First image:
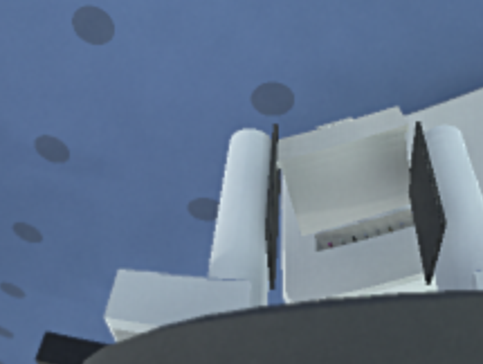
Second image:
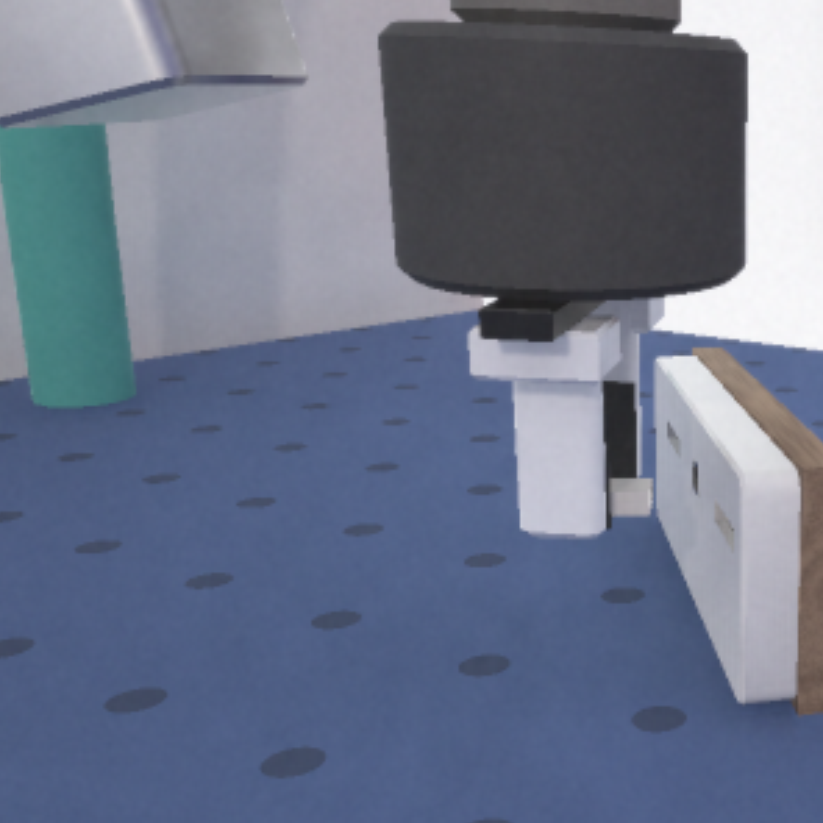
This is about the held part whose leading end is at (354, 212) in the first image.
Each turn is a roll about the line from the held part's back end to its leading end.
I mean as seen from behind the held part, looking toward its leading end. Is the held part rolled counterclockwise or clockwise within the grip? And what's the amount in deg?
12 degrees counterclockwise
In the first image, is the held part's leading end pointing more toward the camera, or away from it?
away
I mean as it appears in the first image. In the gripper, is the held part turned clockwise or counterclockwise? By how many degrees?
12 degrees counterclockwise
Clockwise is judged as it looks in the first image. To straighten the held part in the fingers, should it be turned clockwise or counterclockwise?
clockwise
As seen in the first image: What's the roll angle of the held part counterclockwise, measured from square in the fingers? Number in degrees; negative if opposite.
12
